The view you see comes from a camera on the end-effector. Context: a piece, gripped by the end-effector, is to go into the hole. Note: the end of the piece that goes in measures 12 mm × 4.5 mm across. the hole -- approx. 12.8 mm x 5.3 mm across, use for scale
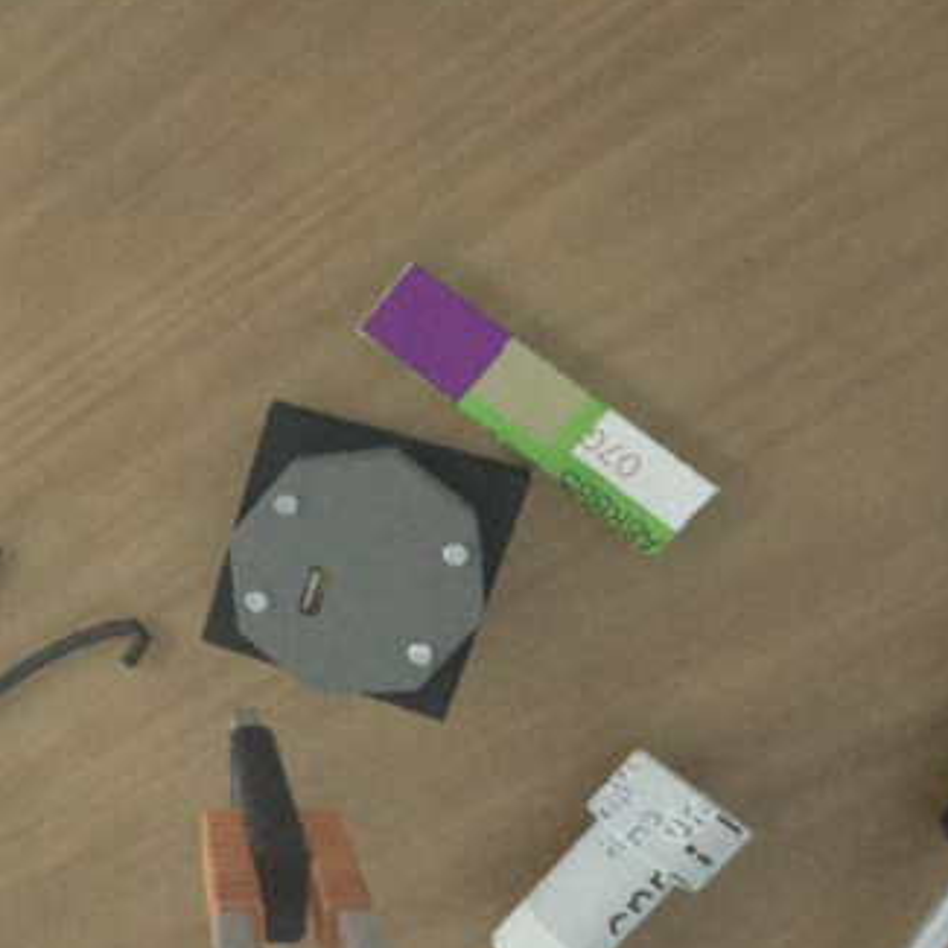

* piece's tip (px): [243, 737]
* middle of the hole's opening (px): [314, 591]
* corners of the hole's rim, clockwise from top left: [311, 564], [332, 570], [317, 618], [296, 612]
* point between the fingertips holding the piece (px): [269, 836]
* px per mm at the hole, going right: 4.1
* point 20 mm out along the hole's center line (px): [307, 610]
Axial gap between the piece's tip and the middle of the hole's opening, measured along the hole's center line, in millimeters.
Hard to tell from nearly end-on: about 75 to 104 mm. A side view would help.
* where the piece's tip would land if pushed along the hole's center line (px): [291, 624]
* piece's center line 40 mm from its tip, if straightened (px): [204, 831]
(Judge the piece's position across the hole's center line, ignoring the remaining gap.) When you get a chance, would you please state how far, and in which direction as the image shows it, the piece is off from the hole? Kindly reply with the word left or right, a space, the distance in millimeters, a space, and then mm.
left 5.2 mm
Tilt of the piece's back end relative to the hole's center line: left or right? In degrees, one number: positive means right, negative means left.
14.5
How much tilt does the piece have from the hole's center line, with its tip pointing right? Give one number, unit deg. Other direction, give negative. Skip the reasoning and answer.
-14.5
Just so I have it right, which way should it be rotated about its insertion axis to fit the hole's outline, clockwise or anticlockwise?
Clockwise
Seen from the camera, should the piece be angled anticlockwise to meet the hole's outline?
No
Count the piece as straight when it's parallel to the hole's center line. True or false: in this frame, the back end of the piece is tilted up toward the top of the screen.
False
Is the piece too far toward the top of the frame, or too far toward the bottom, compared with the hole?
Too far toward the bottom
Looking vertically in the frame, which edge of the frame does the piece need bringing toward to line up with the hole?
The top edge
